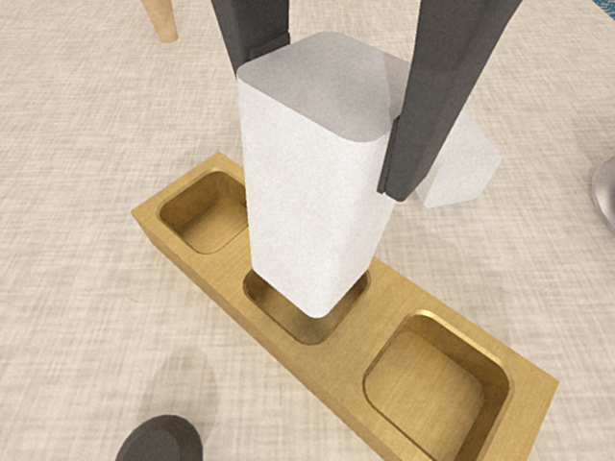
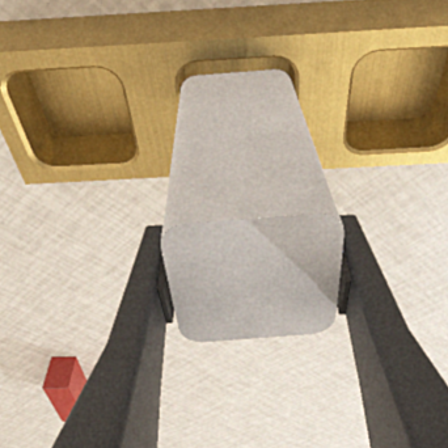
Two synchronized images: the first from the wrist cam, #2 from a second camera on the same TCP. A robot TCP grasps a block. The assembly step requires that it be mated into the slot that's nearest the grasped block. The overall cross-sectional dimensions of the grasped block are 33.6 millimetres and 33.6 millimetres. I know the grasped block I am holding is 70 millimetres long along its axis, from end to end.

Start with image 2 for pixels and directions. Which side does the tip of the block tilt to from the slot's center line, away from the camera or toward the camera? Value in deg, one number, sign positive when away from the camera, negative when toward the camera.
6
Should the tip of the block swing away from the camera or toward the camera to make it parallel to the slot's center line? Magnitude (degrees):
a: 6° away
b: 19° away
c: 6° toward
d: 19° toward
c
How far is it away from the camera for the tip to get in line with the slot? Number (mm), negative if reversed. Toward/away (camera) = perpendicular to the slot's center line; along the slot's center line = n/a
2.8
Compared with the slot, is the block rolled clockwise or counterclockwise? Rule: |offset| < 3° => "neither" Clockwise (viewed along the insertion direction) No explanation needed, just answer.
neither
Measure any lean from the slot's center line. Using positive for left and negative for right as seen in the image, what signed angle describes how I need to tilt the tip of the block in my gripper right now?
-2°
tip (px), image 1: (311, 262)
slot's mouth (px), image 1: (307, 280)
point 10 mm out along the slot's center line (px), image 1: (307, 268)
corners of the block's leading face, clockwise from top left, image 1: (245, 263), (306, 213), (374, 260), (318, 323)
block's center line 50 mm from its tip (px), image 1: (330, 153)
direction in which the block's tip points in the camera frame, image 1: [-0.08, 0.62, 0.78]
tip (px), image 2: (238, 123)
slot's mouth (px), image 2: (238, 113)
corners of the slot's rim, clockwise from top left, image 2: (175, 64), (296, 57), (293, 156), (189, 161)
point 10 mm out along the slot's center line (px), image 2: (239, 130)
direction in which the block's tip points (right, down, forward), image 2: [-0.04, -0.60, 0.80]
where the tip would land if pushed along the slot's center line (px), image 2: (237, 106)
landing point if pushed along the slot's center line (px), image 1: (311, 275)
